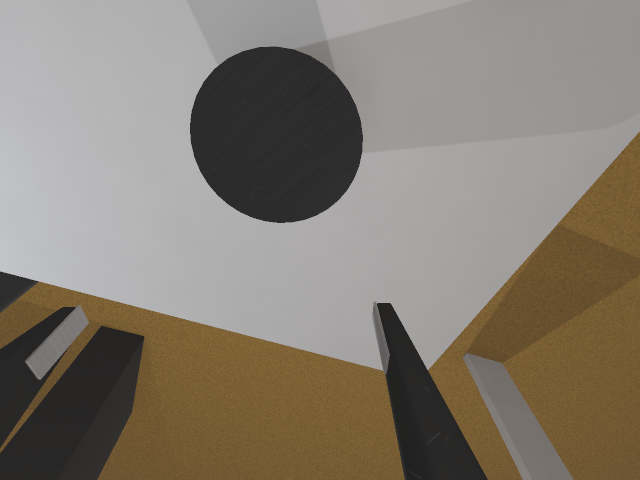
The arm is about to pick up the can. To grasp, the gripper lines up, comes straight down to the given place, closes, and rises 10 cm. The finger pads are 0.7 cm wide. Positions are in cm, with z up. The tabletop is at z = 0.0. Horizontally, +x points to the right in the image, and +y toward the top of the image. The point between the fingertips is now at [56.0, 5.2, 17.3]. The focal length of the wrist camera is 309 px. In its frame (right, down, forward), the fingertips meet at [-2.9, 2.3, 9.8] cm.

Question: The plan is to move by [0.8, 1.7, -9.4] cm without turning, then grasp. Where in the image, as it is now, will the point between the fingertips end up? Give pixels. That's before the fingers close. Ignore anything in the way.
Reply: [280, 168]

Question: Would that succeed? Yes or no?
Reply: Yes

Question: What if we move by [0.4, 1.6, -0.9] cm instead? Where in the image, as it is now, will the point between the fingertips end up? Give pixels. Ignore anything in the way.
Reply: [240, 254]

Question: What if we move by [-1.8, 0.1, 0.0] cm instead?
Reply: [172, 309]

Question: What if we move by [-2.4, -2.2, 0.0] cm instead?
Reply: [169, 359]

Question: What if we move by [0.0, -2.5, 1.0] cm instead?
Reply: [233, 391]

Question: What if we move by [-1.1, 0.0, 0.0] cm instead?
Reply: [194, 312]

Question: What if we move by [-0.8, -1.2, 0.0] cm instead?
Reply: [211, 339]

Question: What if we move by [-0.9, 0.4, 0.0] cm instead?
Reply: [198, 303]

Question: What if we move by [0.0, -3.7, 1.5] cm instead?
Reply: [235, 425]
